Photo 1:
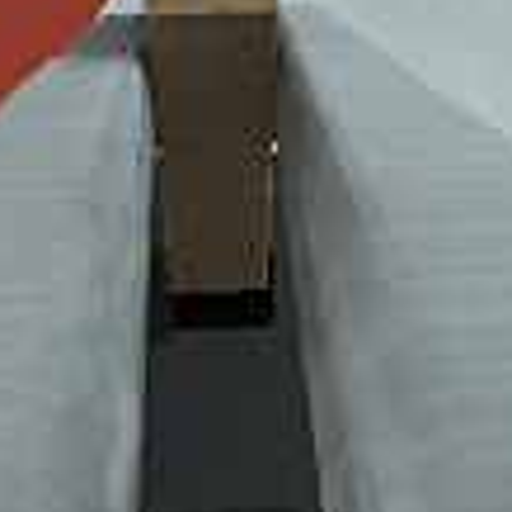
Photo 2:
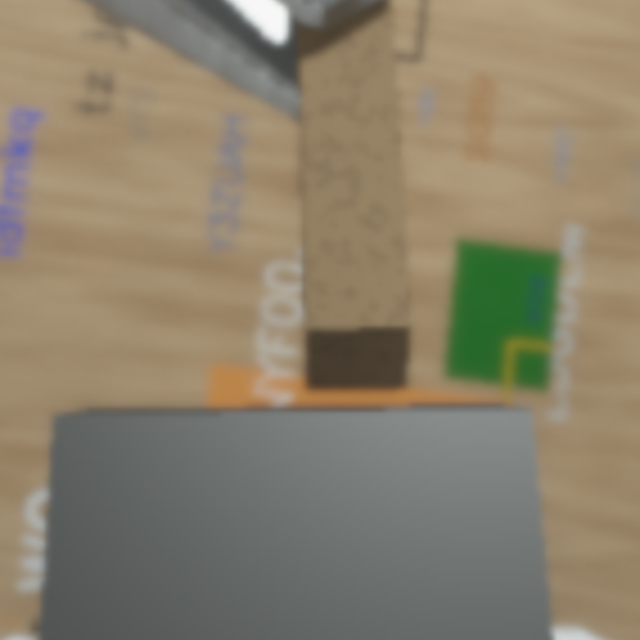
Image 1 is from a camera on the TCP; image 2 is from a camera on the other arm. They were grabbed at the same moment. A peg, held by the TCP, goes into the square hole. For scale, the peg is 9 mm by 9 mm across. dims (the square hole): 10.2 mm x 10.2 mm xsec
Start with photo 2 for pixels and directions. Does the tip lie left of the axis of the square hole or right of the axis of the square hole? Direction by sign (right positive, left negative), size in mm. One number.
-0.1
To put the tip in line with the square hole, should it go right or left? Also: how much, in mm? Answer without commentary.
Right, 0.1 mm
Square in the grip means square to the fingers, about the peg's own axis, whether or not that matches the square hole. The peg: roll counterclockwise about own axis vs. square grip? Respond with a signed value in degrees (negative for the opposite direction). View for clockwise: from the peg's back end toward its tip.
0
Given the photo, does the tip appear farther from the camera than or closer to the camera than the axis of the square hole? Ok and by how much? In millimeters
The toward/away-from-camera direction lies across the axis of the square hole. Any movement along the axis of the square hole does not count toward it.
Farther, 0.1 mm
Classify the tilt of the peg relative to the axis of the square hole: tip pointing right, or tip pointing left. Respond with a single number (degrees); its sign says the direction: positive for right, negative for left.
0
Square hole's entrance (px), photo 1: (219, 275)
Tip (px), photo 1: (216, 243)
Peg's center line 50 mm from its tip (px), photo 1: (210, 15)
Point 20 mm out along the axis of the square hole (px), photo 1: (216, 205)
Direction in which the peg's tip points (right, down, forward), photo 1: [-0.02, 0.45, 0.89]
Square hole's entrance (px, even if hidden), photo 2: (361, 451)
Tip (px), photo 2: (356, 360)
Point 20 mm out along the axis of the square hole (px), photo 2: (354, 266)
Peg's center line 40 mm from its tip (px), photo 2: (344, 28)
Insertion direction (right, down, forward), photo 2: [0.02, 0.85, -0.53]
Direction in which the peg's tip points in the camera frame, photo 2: [0.02, 0.85, -0.52]
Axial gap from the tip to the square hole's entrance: 9.6 mm
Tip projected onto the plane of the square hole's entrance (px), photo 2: (360, 452)
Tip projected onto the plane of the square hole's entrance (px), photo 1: (218, 276)
